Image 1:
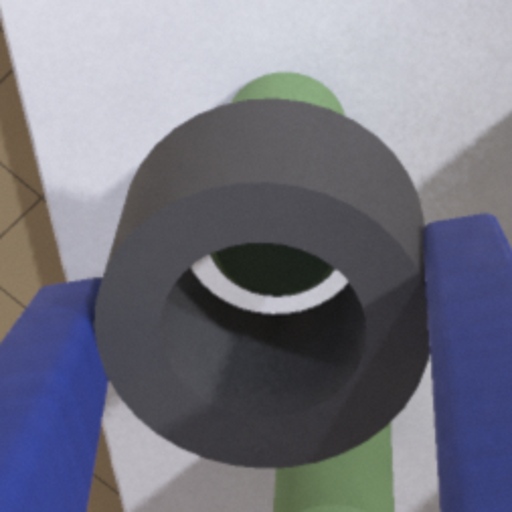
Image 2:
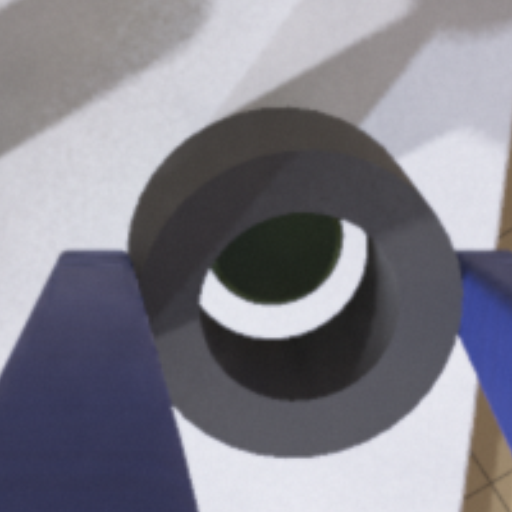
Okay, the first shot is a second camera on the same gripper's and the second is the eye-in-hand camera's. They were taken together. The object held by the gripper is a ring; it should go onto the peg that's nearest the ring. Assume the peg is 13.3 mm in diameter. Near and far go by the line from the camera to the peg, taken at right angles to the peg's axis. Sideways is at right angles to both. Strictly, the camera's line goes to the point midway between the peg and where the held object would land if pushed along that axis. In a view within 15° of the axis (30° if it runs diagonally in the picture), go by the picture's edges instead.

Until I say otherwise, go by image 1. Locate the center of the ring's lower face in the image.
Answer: x=273, y=234

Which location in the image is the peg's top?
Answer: x=275, y=241

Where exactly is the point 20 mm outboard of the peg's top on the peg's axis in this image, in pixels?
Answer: x=265, y=362

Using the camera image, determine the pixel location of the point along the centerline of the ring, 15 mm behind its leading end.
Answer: x=264, y=322

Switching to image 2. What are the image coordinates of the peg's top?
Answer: x=275, y=242

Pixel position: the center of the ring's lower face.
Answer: x=275, y=252

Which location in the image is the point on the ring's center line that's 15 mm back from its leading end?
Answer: x=297, y=302

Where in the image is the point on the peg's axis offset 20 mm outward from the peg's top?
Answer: x=303, y=310

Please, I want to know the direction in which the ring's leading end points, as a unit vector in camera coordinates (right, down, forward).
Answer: [0.00, -0.31, 0.95]

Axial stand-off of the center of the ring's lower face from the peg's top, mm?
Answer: 0.2 mm

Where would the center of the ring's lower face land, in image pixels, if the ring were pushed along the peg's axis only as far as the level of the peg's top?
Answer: x=274, y=251

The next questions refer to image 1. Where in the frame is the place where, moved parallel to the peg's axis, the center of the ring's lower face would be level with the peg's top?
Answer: x=273, y=233

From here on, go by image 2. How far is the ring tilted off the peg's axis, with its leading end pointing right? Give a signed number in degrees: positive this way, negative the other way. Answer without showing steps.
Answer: 0

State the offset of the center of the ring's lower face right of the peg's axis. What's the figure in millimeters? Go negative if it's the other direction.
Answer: -0.3

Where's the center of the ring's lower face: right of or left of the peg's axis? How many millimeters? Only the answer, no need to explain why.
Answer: left, 0.3 mm

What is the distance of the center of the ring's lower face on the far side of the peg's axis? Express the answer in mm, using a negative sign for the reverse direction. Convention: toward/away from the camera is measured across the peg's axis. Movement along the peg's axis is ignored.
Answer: 0.8
